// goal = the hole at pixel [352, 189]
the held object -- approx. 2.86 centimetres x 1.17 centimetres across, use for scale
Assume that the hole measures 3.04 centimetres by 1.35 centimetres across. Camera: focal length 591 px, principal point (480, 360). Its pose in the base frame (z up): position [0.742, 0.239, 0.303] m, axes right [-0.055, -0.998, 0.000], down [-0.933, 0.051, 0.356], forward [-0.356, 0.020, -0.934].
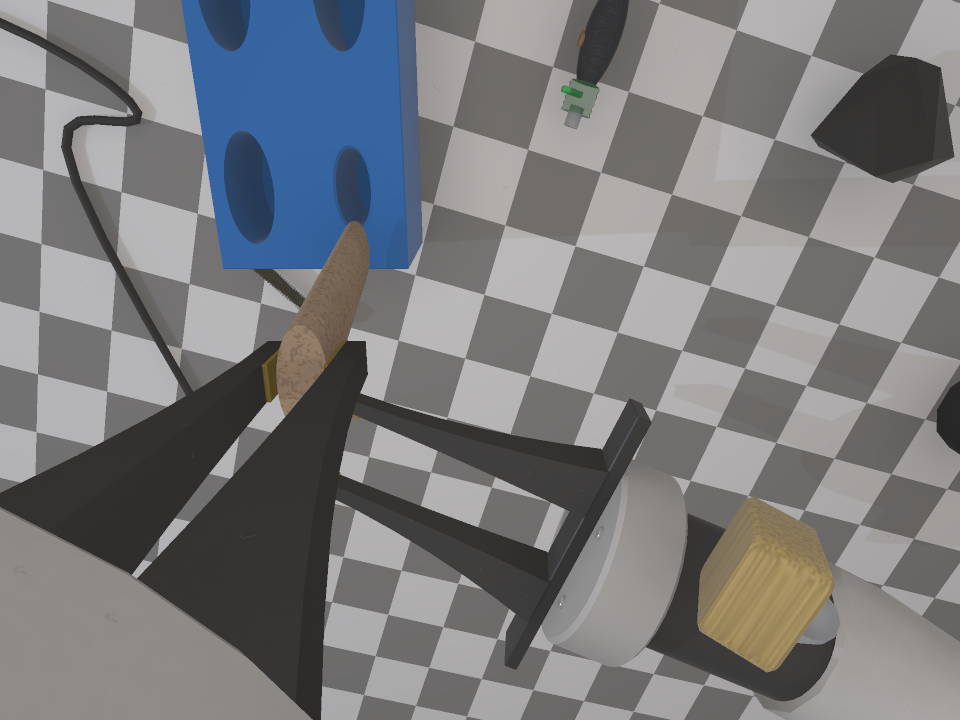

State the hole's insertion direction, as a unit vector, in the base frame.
[0.00, 0.00, -1.00]
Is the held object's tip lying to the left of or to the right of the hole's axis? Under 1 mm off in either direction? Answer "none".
none
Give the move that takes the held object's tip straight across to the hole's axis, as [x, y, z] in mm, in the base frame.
[25.1, -1.2, 0.0]
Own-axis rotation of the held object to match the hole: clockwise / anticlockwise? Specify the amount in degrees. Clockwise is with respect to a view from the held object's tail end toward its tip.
anticlockwise, 5°
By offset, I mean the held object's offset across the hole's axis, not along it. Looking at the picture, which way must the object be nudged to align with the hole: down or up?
Up
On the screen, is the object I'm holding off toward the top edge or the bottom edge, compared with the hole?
bottom
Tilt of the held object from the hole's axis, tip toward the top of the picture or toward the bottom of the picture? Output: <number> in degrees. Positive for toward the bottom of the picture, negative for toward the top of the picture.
-5
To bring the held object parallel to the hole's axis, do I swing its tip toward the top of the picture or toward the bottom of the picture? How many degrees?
down, 5°
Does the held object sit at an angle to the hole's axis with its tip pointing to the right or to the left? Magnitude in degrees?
left, 4°
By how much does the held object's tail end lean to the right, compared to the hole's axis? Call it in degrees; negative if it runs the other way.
4
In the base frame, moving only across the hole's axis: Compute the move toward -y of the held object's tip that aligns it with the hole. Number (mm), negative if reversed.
1.2
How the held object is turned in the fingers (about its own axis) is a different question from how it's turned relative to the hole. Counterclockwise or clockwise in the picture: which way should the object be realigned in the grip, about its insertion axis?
counterclockwise
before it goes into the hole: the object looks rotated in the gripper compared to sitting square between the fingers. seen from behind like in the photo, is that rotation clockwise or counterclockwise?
clockwise
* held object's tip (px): (354, 257)
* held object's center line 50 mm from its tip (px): (336, 300)
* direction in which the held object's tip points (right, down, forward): [-0.08, -0.43, 0.90]
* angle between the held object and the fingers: 8°
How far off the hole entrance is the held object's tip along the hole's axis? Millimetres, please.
Hard to tell from nearly end-on: probably 0 to 20 mm. A look from the side would help.
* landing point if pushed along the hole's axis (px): (358, 253)
